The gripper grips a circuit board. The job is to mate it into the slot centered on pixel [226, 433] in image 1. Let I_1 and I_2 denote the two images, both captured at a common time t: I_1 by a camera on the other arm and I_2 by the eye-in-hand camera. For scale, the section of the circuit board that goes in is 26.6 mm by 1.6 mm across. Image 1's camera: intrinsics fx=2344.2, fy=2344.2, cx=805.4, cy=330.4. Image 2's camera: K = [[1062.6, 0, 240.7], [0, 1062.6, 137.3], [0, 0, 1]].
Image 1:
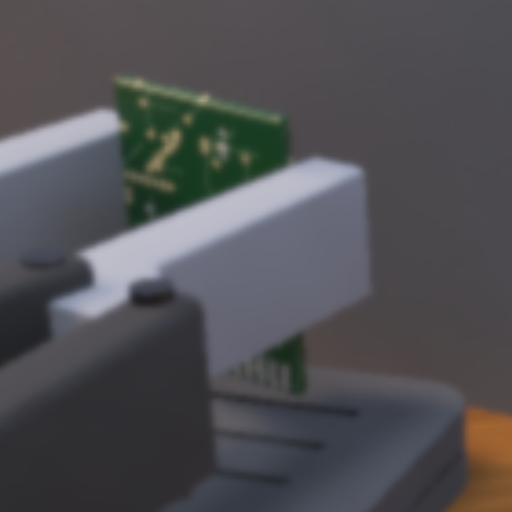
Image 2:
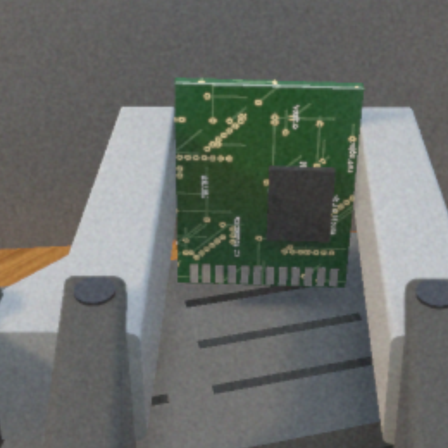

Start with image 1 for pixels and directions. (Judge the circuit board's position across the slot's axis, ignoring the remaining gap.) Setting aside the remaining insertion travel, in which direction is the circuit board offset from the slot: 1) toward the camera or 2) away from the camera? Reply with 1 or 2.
2
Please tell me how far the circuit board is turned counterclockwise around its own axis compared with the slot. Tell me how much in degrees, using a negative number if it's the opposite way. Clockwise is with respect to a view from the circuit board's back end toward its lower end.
-15
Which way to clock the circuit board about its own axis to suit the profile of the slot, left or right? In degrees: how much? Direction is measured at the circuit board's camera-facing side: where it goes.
right, 15 degrees
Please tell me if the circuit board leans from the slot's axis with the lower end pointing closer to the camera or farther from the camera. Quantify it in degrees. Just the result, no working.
farther, 2 degrees
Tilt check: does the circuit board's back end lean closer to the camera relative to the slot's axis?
yes
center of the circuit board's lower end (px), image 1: x=222, y=369
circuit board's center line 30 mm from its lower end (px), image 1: x=203, y=148
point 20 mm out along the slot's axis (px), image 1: x=214, y=287
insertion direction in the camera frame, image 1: [-0.02, 0.92, 0.39]
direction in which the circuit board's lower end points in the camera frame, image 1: [-0.03, 0.91, 0.42]
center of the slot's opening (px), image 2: x=280, y=330
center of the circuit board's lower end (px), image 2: x=261, y=282
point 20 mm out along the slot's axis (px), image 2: x=282, y=228
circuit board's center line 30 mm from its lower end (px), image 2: x=267, y=122
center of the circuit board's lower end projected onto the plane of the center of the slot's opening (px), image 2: x=261, y=316
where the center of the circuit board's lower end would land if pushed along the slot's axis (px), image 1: x=226, y=418
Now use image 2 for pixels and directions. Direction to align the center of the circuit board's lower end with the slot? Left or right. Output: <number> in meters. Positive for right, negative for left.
0.0032
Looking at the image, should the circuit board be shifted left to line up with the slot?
No
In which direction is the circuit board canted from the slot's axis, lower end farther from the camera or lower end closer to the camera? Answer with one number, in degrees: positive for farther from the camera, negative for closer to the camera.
2
